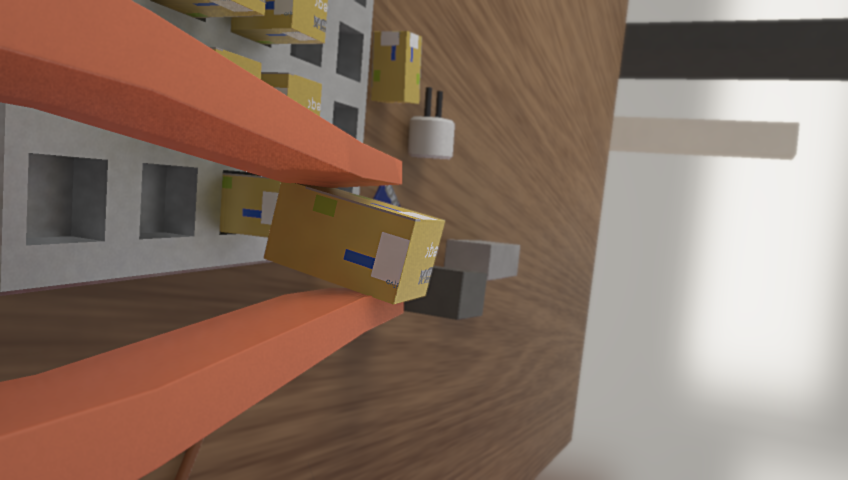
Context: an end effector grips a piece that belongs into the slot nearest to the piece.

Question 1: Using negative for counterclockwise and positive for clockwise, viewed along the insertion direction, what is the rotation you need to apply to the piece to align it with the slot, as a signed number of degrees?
-2°
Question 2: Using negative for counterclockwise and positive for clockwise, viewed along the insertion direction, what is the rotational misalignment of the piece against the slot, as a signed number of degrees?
+2°
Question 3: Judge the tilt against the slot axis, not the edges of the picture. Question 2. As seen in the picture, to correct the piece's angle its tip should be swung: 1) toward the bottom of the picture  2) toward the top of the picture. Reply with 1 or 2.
1
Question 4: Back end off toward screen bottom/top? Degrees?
Toward screen bottom, 10°
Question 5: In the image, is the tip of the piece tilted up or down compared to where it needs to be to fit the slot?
up
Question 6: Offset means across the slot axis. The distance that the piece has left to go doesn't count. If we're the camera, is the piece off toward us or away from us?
toward us
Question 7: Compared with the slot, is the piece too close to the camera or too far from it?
Too close
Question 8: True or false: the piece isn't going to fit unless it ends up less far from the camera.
False
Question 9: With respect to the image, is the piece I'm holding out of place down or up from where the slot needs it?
down
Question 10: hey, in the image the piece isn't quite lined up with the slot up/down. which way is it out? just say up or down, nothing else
down
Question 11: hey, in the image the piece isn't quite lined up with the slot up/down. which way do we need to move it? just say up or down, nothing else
up
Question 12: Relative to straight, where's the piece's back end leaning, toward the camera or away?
It's leaning away from the camera.
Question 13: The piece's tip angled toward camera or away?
toward
